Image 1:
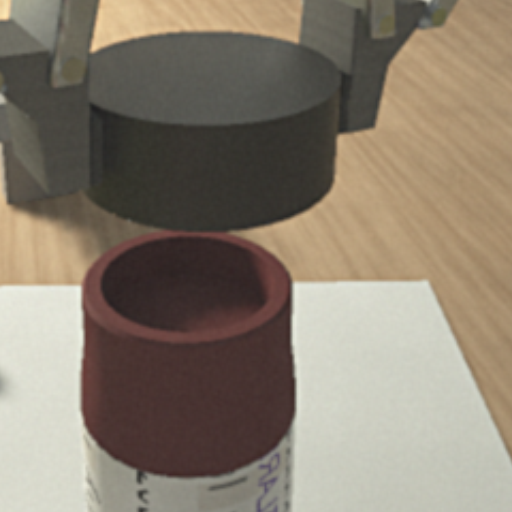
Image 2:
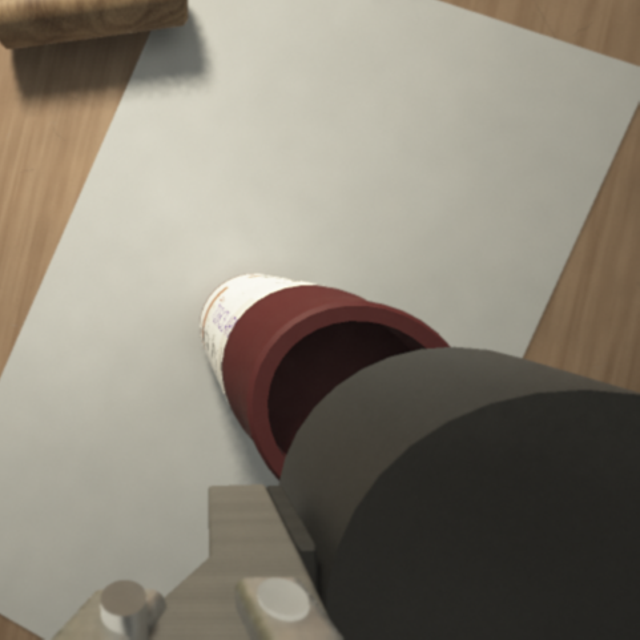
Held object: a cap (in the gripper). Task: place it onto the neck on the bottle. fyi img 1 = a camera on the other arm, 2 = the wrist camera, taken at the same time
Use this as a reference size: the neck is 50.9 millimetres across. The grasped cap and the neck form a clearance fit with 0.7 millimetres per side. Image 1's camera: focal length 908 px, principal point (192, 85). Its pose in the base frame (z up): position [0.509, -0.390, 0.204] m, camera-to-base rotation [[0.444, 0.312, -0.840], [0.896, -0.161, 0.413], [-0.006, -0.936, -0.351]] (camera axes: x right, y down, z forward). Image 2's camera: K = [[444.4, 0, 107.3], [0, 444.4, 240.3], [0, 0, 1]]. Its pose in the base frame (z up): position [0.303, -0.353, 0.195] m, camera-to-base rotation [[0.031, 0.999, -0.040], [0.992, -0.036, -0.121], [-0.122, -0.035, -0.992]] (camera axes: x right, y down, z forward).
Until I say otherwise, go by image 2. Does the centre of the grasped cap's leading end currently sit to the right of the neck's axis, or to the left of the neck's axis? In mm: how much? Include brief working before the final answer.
Leading end at (461, 525), neck at (360, 410)
Gap along the axis ≈ 32.5 mm
Pushed straight on, it lands at (367, 441)
Its miss has a component of 7.0 px right
Scale that way ≈ 4.57 px/mm
Offset = 7.0 / 4.57 = 1.5 mm
Answer: Right, 1.5 mm
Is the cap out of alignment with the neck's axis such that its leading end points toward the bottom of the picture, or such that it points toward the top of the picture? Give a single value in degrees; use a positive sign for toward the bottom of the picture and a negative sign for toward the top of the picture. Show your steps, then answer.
Leading end at (461, 525)
20 mm back along its center line: (576, 632)
If it were straight, that would be at (576, 630)
The difference has a component of 1.8 px toward the bottom of the picture
At about 8.96 px/mm, that's 1.8 / 8.96 = 0.2 mm
Its tail end leans asin(0.2 / 20) = 1° that way, so its leading end points toward the top of the picture
Answer: -1
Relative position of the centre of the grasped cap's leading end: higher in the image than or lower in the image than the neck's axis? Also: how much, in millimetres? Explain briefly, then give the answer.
Leading end at (461, 525), neck at (360, 410)
Gap along the axis ≈ 32.5 mm
Pushed straight on, it lands at (367, 441)
Its miss has a component of 30.9 px toward the bottom of the picture
Scale that way ≈ 4.36 px/mm
Offset = 30.9 / 4.36 = 7.1 mm
Answer: Lower, 7.1 mm
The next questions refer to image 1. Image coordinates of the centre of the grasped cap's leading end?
(205, 167)
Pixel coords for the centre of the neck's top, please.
(187, 279)
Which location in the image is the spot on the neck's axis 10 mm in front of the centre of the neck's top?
(186, 243)
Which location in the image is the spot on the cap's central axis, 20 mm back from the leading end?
(205, 83)
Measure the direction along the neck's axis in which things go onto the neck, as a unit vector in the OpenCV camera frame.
[0.01, 0.94, 0.35]
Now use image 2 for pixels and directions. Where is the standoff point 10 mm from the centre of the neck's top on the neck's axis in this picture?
(381, 427)
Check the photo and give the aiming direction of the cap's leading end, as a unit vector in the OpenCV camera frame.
[0.12, 0.03, 0.99]
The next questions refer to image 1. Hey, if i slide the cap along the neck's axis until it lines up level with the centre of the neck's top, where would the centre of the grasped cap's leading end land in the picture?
(205, 293)
